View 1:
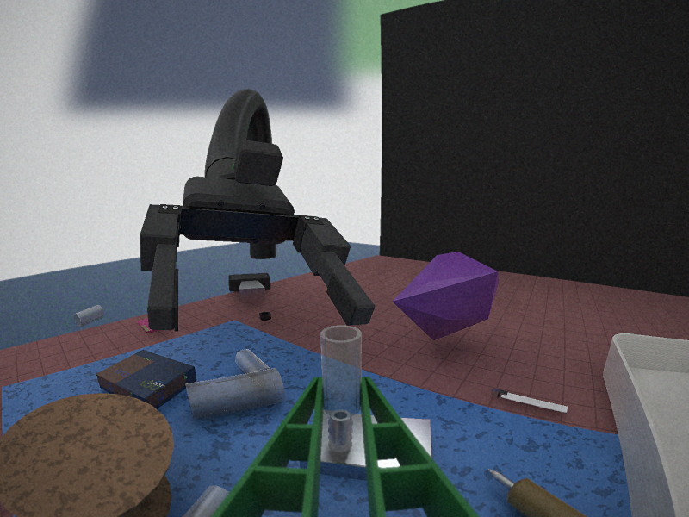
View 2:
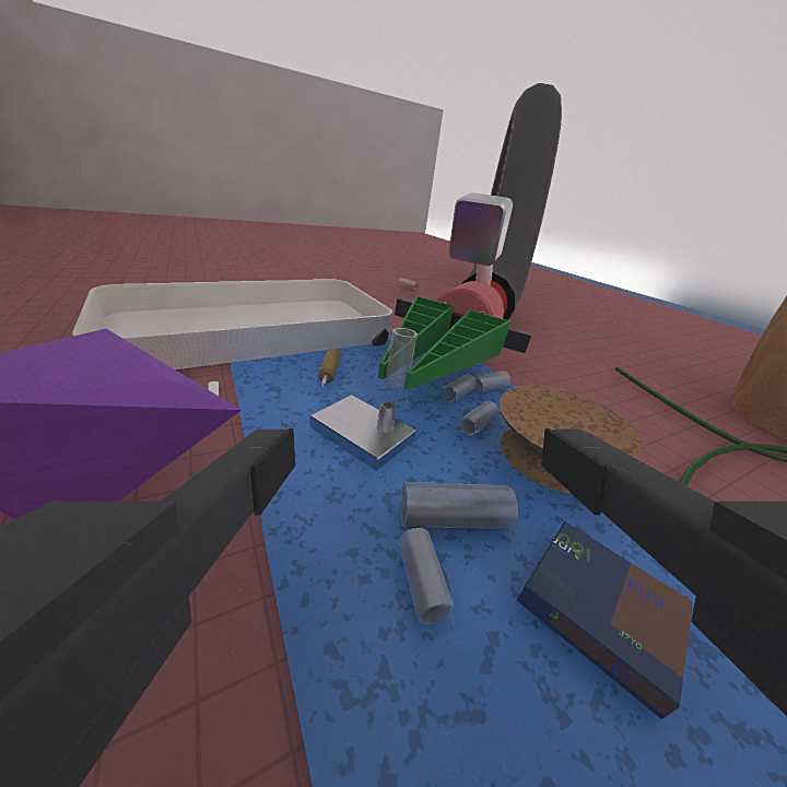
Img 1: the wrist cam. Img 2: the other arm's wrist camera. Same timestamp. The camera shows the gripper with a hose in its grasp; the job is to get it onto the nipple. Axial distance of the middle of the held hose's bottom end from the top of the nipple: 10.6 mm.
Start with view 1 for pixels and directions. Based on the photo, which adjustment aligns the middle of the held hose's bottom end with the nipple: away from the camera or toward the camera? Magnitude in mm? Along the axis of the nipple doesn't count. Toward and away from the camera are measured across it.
Away, 9.1 mm
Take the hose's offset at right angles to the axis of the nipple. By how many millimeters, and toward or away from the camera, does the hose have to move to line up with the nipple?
9.1 mm away from the camera.
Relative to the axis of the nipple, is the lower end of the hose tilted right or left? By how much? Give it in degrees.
Right, 1 deg
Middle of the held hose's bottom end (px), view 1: (342, 407)
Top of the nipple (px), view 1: (340, 415)
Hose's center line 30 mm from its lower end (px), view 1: (341, 333)
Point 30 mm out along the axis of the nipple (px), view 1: (341, 349)
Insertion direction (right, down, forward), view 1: [-0.01, 0.98, 0.18]
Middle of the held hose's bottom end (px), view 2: (396, 382)
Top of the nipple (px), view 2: (387, 404)
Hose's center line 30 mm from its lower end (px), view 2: (405, 332)
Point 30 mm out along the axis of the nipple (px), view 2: (393, 356)
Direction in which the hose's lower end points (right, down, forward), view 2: [-0.15, 0.86, 0.50]
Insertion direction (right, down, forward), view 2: [-0.11, 0.85, 0.52]
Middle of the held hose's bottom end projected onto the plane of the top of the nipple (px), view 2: (394, 397)
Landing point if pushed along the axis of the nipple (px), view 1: (341, 429)
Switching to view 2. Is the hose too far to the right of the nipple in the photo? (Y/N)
Y
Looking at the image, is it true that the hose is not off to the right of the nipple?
No
